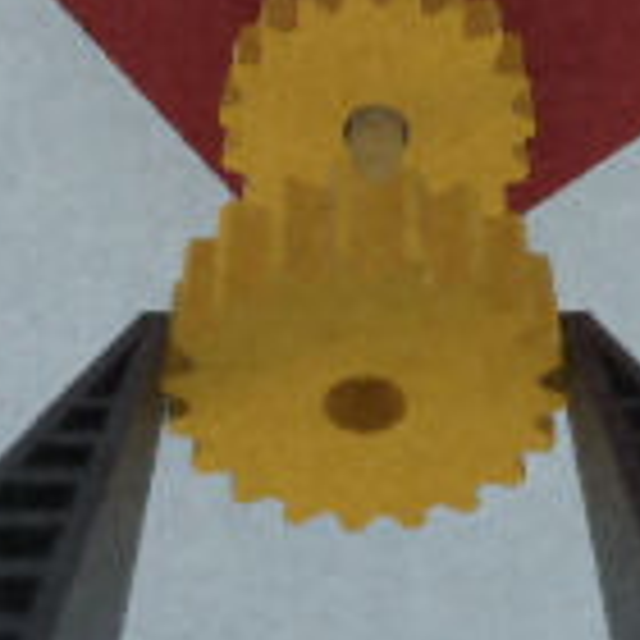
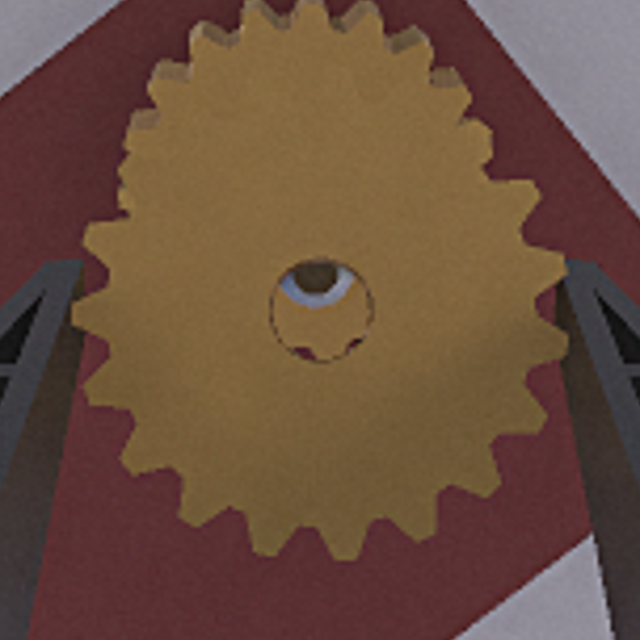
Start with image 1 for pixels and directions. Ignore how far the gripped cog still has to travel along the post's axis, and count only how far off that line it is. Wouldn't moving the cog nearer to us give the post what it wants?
No

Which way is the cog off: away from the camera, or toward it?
toward

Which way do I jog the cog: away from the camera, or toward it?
away

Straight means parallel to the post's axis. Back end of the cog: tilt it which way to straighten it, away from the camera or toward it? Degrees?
Toward the camera, 15°
